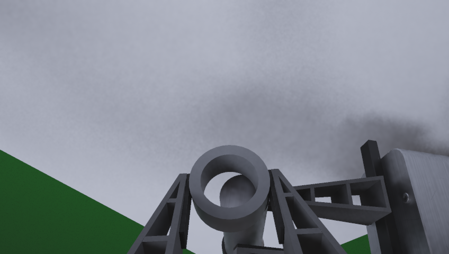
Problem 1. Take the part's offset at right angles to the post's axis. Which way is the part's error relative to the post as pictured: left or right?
Left

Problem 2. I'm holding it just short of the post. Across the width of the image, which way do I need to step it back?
To the right.
